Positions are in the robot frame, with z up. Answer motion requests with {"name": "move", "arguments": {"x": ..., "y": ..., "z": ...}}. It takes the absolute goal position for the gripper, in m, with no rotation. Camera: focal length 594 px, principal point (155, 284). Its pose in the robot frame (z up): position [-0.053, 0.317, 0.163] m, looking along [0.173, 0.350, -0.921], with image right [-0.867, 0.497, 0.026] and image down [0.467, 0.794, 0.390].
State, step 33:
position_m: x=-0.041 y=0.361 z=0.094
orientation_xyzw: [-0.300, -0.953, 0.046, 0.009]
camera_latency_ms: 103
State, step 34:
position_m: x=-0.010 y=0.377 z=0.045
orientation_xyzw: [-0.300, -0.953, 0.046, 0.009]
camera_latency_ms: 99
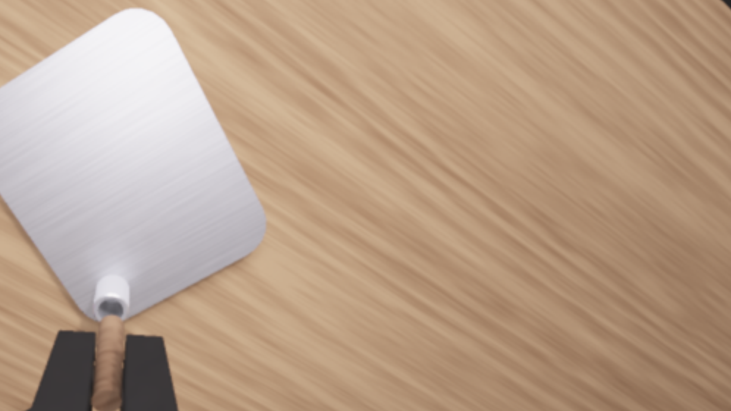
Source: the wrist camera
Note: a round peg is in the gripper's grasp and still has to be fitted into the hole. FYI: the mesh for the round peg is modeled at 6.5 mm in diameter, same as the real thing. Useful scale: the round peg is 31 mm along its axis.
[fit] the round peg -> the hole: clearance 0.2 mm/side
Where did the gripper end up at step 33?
x=-0.041 y=0.361 z=0.094
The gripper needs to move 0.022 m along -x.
{"name": "move", "arguments": {"x": -0.032, "y": 0.377, "z": 0.045}}
